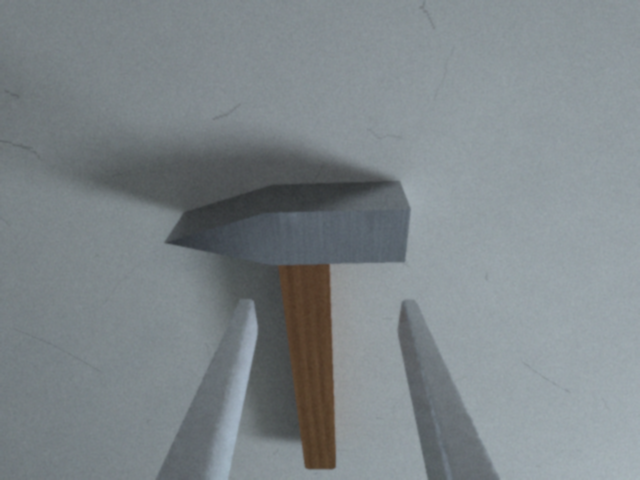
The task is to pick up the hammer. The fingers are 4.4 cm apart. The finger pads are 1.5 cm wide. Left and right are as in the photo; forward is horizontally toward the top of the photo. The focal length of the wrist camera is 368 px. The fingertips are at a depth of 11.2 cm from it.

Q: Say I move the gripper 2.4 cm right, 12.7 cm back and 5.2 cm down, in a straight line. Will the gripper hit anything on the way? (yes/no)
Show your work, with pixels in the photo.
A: Path of the gripper's tip: [327, 315] to [364, 402]
Height above the table: 5.8 cm to 0.6 cm
After 10.8 cm, a finger hits the hammer at [318, 384].
Answer: yes

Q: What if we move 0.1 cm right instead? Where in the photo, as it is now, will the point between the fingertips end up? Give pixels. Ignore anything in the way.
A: [331, 315]

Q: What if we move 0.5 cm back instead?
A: [327, 327]

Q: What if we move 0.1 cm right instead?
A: [331, 315]

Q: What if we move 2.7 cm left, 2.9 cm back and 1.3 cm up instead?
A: [241, 408]

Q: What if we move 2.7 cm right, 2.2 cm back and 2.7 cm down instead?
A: [394, 306]

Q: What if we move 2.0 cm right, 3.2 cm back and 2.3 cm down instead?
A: [376, 331]

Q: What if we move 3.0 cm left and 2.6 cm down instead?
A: [246, 261]
